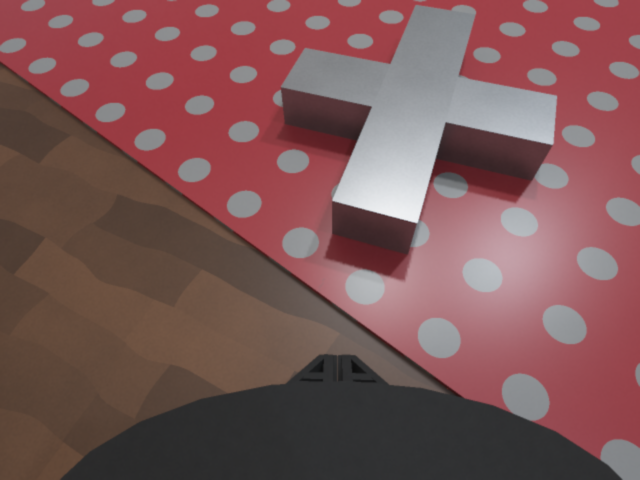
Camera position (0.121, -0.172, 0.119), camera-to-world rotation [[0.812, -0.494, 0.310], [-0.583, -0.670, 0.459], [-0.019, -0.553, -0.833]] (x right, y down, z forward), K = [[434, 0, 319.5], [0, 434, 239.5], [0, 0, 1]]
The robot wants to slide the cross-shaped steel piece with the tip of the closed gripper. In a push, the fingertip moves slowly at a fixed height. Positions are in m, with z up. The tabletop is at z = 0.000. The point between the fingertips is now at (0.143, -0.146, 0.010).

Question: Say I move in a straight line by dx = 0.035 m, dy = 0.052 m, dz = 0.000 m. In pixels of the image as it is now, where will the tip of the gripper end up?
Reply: (327, 181)

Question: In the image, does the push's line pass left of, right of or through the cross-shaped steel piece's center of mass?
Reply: Left of it

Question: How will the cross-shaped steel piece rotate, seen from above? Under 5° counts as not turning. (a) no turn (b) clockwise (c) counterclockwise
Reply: b
